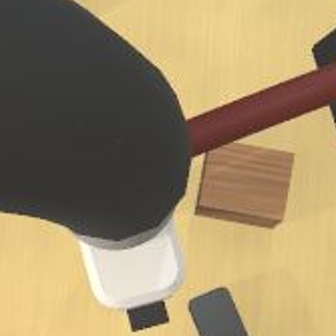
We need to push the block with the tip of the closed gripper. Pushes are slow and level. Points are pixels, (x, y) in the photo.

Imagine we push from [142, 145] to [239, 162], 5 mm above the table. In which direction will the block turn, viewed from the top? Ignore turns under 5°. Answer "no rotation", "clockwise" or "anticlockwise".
clockwise
